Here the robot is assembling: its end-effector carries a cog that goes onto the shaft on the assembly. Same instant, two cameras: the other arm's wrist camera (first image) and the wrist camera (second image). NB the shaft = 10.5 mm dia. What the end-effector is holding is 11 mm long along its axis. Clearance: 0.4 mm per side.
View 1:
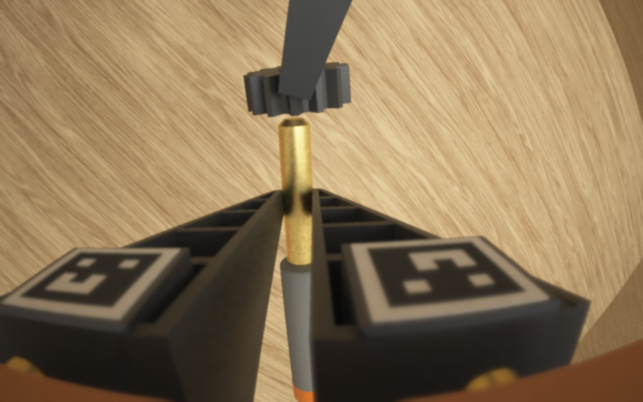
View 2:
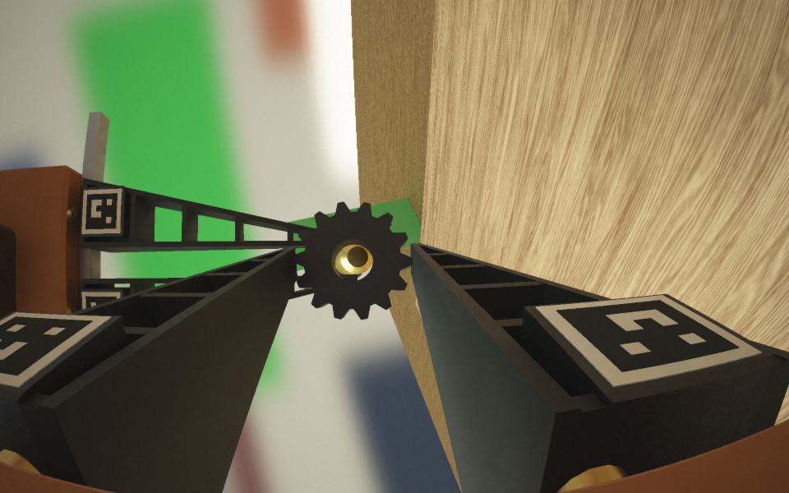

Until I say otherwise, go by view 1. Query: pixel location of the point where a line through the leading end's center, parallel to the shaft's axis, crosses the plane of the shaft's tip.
(300, 118)
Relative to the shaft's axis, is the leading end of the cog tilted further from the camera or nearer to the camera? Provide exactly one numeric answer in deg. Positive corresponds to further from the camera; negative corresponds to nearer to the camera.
7
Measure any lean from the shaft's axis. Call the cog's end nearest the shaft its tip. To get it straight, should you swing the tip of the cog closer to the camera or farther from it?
closer
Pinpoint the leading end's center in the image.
(299, 103)
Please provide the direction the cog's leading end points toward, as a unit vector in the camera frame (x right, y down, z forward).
[0.08, 0.88, 0.46]
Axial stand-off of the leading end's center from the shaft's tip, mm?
4.8 mm
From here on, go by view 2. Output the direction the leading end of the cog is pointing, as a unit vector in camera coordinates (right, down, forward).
[-0.04, 0.12, 0.99]
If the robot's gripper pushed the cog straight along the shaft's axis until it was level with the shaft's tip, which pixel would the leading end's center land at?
(352, 263)
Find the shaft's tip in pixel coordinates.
(357, 256)
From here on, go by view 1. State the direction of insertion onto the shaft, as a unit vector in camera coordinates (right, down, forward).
[0.03, 0.94, 0.34]
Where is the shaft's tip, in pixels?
(293, 118)
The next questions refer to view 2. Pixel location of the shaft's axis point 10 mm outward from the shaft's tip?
(360, 255)
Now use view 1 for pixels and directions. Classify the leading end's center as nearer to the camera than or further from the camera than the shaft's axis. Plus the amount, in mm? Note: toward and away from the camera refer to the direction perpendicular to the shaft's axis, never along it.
1.6 mm nearer
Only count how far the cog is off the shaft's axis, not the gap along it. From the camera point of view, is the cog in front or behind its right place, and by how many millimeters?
In front, 1.6 mm
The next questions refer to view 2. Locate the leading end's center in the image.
(354, 263)
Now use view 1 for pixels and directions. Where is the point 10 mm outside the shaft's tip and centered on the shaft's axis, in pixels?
(292, 87)
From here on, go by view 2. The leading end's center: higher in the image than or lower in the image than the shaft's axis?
lower
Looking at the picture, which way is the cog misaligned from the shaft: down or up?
Down
